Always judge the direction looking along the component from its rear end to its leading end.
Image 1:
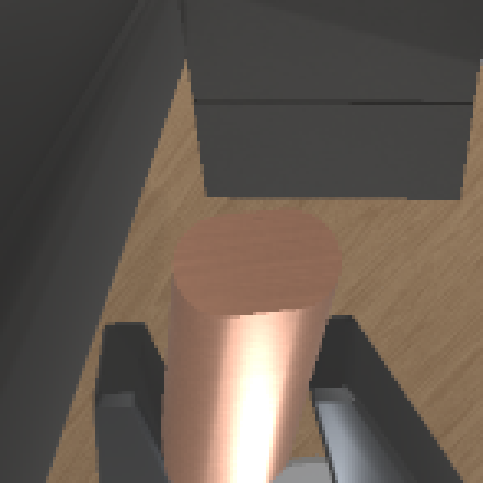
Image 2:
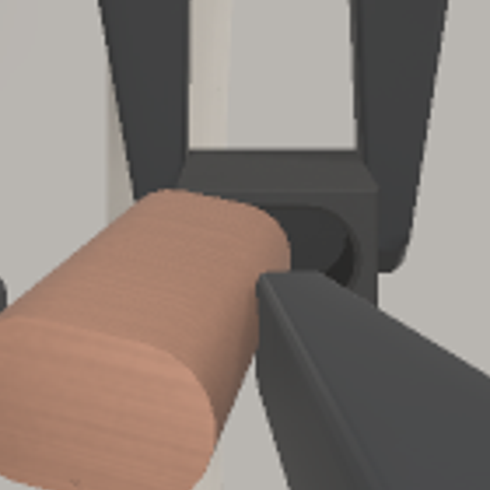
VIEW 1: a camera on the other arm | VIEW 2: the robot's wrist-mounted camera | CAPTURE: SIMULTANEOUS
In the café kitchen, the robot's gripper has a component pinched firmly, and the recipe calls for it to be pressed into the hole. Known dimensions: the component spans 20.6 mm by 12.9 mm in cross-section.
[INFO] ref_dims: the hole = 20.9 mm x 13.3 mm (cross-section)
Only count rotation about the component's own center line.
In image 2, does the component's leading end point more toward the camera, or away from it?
away
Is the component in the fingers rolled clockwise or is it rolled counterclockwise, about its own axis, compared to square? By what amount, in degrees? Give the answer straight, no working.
clockwise, 11°
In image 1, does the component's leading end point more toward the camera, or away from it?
toward
